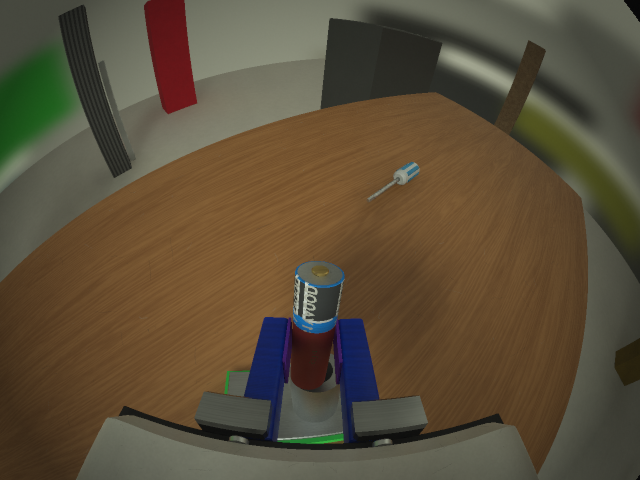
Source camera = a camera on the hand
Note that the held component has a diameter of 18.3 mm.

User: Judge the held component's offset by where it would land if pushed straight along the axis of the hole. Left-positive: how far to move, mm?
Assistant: -4.4 mm

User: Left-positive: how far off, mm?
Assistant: 4.4 mm

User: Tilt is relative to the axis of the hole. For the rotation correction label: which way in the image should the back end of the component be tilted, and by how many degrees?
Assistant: Left, 4°

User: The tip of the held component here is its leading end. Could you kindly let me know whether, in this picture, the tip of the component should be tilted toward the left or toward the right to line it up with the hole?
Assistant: The tip should be tilted toward the right.

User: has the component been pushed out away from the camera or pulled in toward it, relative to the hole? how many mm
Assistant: pulled in toward the camera, 6.4 mm

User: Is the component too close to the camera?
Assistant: Yes.

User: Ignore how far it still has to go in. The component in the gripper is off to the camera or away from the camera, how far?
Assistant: To the camera, 6.4 mm.
